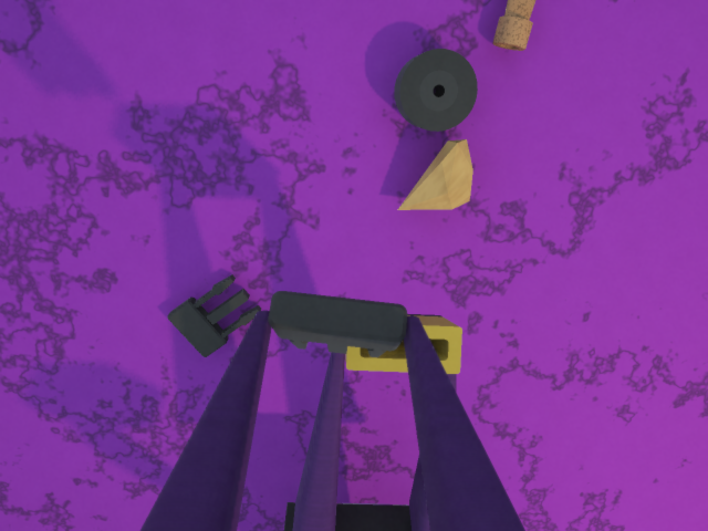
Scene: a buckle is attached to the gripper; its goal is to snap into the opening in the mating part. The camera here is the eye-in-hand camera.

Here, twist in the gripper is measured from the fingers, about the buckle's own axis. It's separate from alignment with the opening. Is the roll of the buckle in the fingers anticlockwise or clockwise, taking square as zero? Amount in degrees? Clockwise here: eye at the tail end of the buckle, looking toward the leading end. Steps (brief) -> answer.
Across its leading end, its midline runs from (298, 338) to (379, 347)
Square in the fingers, that would run from (297, 342) to (379, 344)
So it's rolled about 5° clockwise
=> Clockwise, 5°
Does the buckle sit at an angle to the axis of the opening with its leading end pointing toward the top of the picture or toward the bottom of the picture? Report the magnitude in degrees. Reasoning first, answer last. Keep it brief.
Leading end at (338, 343)
30 mm back along its center line: (338, 325)
If it were straight, that would be at (339, 363)
The difference has a component of 36.8 px toward the top of the picture
At about 3.84 px/mm, that's 36.8 / 3.84 = 9.6 mm
Its tail end leans asin(9.6 / 30) = 19° that way, so its leading end points toward the bottom of the picture
=> Down, 19°
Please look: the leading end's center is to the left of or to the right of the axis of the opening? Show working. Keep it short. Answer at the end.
Leading end at (338, 343), opening at (404, 348)
Gap along the axis ≈ 9.0 mm
Pushed straight in, it lands at (338, 338)
Its miss has a component of 65.7 px to the left
Scale that way ≈ 2.98 px/mm
Offset = 65.7 / 2.98 = 22.0 mm
=> Left
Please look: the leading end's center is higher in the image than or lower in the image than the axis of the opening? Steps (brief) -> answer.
Leading end at (338, 343), opening at (404, 348)
Gap along the axis ≈ 9.0 mm
Pushed straight in, it lands at (338, 338)
Its miss has a component of 10.3 px toward the top of the picture
Scale that way ≈ 2.97 px/mm
Offset = 10.3 / 2.97 = 3.5 mm
=> Higher
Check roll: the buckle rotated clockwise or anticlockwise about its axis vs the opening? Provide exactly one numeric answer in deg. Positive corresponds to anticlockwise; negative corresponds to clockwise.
-4
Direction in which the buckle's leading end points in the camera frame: [-0.02, 0.30, 0.95]
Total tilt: 19°
